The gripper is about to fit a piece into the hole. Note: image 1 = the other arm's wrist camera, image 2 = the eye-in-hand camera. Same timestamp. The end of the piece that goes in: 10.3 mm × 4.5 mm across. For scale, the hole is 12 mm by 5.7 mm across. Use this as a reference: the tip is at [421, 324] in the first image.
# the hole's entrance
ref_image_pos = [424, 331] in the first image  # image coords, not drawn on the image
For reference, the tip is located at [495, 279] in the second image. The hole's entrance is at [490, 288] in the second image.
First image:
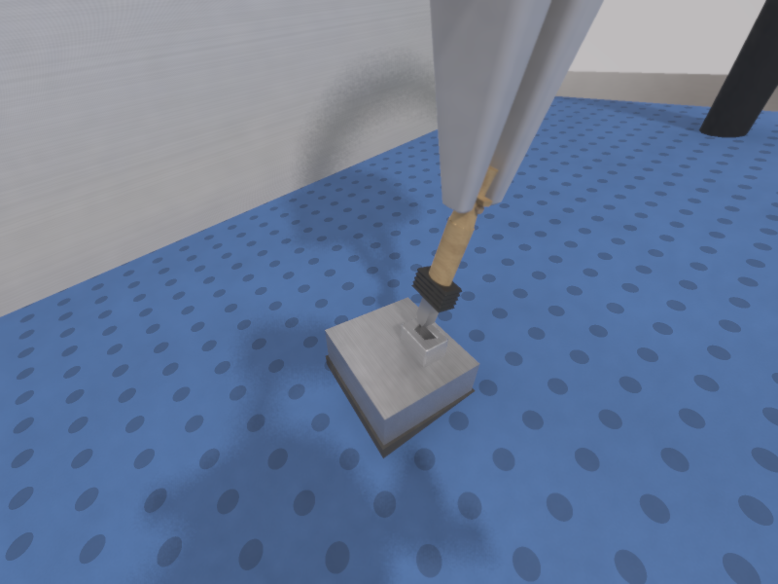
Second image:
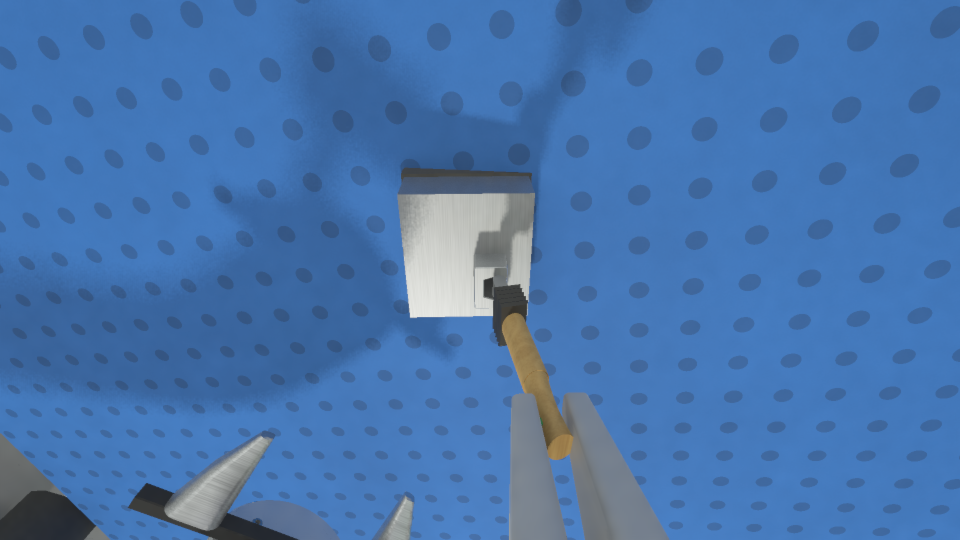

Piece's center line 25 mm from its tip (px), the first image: [437, 283]
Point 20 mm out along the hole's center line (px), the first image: [428, 299]
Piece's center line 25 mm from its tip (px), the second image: [511, 320]
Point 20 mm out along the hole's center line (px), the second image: [493, 317]
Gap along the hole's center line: 0.5 mm
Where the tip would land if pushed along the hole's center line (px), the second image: [495, 279]
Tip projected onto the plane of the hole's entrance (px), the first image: [421, 324]

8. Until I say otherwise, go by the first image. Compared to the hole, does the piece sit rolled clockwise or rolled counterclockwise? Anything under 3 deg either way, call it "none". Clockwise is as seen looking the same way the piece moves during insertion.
none

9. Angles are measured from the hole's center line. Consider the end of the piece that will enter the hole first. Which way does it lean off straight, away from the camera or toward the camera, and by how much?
Toward the camera, 4°

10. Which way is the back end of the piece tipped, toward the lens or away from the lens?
Away from the lens

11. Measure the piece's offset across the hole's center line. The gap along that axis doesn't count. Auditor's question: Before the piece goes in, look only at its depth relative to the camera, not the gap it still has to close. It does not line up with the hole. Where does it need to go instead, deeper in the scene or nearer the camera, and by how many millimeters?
Nearer the camera, 4.6 mm

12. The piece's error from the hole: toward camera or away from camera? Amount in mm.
Away from camera, 4.6 mm.

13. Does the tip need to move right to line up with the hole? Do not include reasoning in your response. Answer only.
Yes

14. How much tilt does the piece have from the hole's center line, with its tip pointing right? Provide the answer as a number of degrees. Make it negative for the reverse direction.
-11

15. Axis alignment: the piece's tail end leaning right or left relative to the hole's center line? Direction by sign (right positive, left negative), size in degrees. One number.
11

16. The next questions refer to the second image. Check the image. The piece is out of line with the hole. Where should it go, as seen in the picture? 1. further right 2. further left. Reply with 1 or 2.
2

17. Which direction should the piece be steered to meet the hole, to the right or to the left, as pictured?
It should be steered to the left.
